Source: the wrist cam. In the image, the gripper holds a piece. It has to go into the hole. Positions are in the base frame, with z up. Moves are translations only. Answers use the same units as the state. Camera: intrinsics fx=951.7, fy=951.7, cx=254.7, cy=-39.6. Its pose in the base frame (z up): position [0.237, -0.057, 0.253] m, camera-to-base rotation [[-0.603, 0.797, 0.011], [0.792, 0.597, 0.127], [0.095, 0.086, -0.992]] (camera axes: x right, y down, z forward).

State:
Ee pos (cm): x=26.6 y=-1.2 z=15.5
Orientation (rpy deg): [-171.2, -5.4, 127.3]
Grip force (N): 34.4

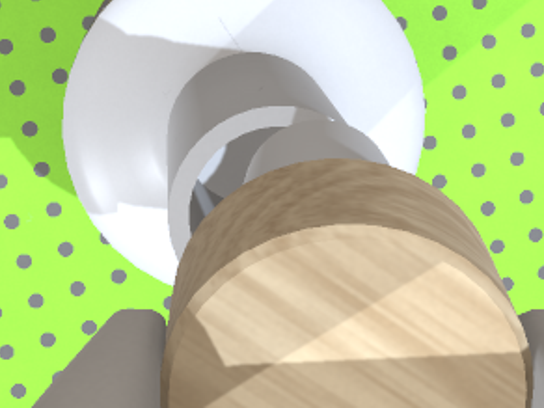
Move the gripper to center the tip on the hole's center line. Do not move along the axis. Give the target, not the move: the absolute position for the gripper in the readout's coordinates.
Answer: x=27.4 y=-1.2 z=15.5
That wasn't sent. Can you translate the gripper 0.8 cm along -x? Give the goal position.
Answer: x=25.8 y=-1.2 z=15.5
